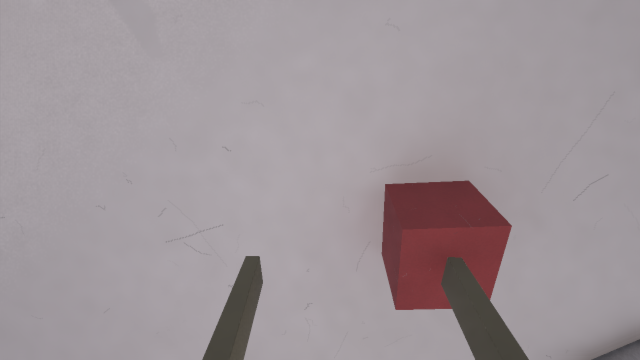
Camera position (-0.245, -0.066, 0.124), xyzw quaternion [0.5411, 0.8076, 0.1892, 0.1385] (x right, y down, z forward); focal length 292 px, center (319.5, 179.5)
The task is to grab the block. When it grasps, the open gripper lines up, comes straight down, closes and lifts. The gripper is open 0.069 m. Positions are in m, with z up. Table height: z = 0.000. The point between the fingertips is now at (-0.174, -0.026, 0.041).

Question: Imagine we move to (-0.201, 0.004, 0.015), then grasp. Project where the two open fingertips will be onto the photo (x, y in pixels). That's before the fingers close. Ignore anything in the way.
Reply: (357, 205) and (518, 205)

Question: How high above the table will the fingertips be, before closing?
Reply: 0.015 m

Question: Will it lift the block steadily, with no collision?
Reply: Yes
